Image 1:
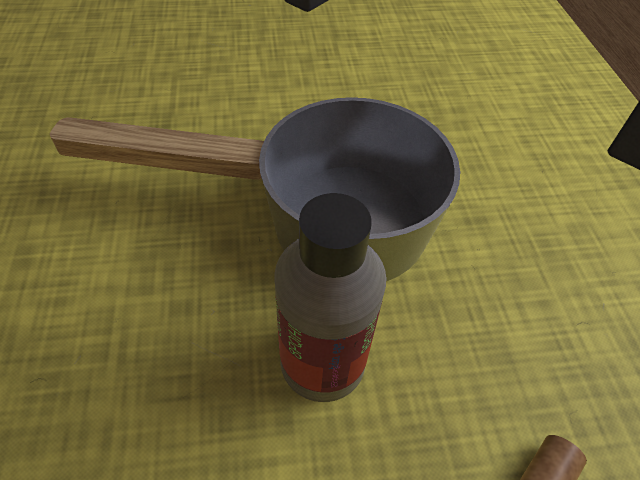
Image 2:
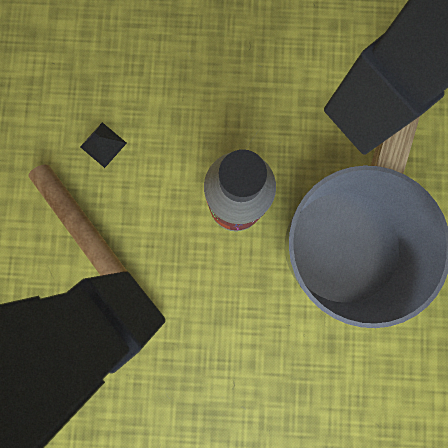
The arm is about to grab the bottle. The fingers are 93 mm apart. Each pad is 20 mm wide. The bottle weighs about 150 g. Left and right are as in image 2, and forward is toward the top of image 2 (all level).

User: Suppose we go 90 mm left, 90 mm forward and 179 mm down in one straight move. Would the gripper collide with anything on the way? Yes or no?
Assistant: No
